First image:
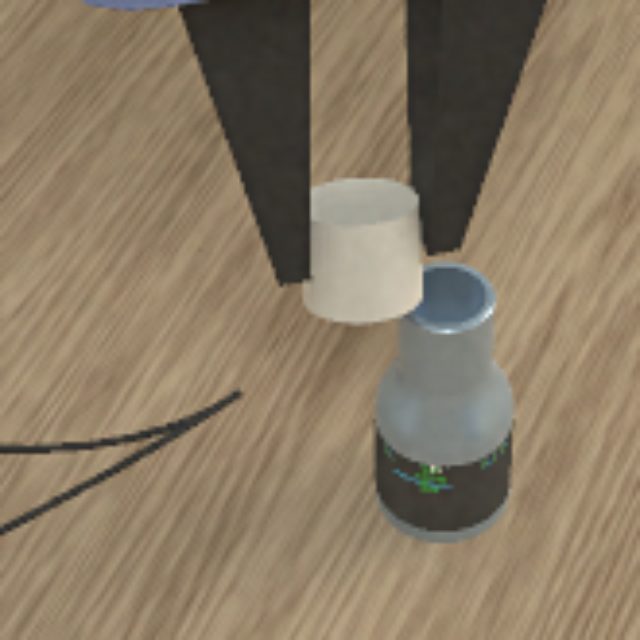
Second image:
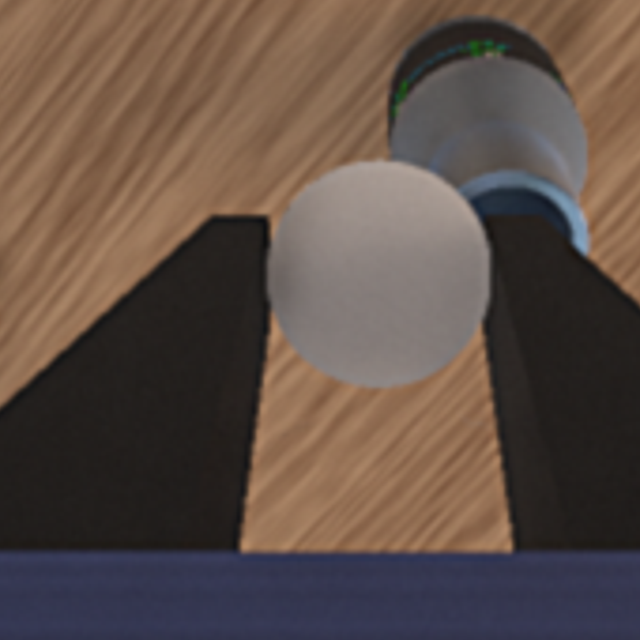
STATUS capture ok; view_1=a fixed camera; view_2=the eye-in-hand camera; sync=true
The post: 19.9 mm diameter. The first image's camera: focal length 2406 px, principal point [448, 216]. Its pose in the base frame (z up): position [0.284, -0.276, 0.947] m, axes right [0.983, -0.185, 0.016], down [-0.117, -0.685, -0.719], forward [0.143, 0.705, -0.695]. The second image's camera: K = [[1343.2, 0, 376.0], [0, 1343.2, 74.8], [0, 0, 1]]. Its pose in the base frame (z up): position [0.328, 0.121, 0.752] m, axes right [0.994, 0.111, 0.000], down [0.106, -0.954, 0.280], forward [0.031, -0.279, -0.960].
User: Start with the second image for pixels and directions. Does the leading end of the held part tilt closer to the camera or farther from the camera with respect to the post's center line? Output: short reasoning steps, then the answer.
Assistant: If it were straight, the held part would be seen about 24° from end-on
It's seen about 5° from end-on
Its tail end leans 24 - 5 = 19° closer to the camera, so its leading end points farther from the camera
Answer: Farther

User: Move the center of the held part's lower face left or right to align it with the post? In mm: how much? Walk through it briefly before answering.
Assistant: Leading end at [369, 260], post at [509, 246]
Gap along the axis ≈ 4.2 mm
Pushed straight on, it lands at [369, 246]
Its miss has a component of 138.9 px left
Scale that way ≈ 8.04 px/mm
Offset = 138.9 / 8.04 = 17.3 mm
Answer: Right, 17.3 mm

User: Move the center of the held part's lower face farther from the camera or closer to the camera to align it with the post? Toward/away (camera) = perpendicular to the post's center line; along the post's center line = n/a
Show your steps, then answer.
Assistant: The second image: leading end at [369, 260], post at [509, 246]
The first image: leading end at [363, 297], post at [446, 295]
Let g be the gap along the axis, d the offset away from the second image's camera, and s the offset to the right in the second image
s ≈ -17.3 mm
In the second image it looks -2.1 mm out along the axis: 0.41 g + 0.91 d + 0.11 s = -2.1
In the first image it looks -0.8 mm out along the axis: 0.7 g - 0.65 d + 0.3 s = -0.8
Solving: g = 4.3 mm, d = -2.1 mm
Answer: Farther

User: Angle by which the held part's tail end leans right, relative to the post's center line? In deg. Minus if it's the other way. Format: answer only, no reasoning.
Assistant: 5
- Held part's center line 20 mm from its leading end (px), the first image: [358, 205]
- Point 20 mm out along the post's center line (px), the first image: [448, 224]
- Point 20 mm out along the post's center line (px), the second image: [526, 319]
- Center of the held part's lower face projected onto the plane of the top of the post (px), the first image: [363, 312]
